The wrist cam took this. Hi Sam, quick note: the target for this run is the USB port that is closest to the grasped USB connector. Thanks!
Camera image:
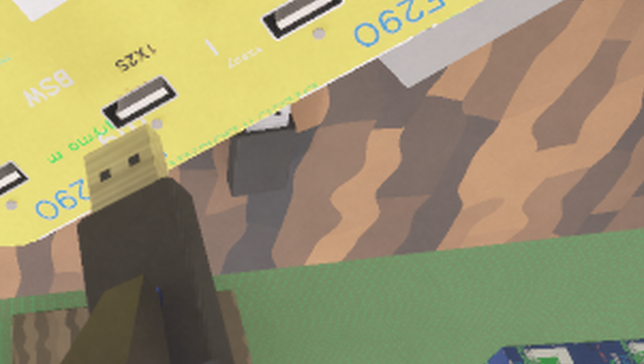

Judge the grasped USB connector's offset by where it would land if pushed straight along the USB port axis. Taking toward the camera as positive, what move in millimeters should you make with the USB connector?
1.6 mm

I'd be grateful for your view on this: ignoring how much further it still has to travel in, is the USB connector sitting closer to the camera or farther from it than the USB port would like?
farther

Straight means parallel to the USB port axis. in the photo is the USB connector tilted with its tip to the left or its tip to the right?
left

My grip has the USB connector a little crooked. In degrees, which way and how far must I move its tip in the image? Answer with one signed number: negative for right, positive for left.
-11.1°

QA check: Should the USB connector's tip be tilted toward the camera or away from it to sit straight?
The tip should be tilted 12.3° away from the camera.

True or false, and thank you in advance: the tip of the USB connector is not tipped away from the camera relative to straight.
True

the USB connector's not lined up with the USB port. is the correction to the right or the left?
to the right

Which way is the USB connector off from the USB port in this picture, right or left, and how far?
Left, 2.6 mm

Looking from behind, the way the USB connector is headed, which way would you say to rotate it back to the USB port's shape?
Counterclockwise.

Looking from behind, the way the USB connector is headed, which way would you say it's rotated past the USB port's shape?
Clockwise.
